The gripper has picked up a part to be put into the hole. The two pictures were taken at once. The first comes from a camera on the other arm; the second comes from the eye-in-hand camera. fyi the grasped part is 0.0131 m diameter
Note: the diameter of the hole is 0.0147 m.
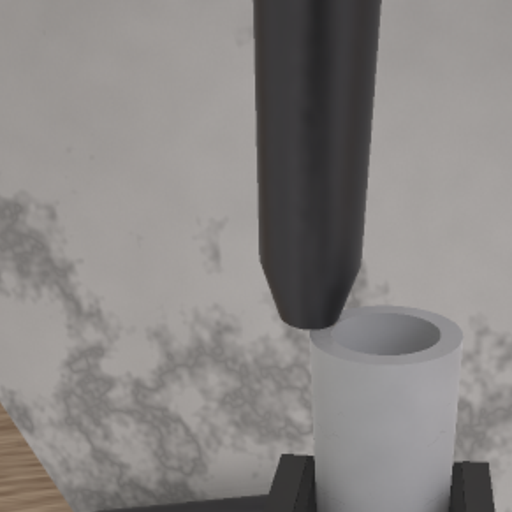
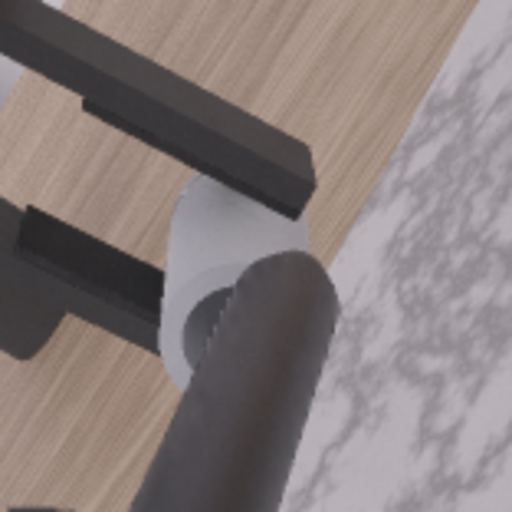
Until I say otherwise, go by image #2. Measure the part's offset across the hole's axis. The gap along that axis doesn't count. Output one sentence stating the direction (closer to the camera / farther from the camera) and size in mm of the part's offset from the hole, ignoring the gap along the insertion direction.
The part is 7.9 mm closer to the camera.
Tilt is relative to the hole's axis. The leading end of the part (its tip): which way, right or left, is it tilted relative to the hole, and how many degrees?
Right, 10°
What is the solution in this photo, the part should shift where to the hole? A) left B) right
A
